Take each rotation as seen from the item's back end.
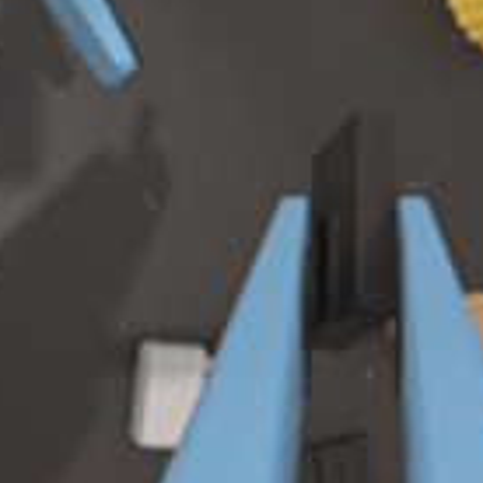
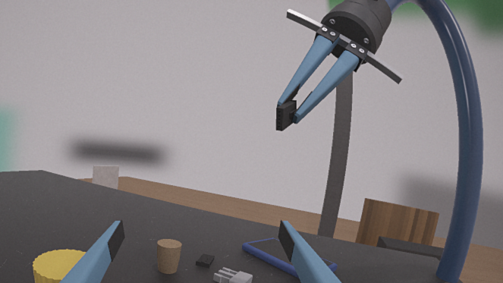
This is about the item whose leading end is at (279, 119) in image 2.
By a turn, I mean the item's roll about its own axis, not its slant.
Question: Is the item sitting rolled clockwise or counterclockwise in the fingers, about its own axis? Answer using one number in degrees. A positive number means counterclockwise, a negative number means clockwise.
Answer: -25
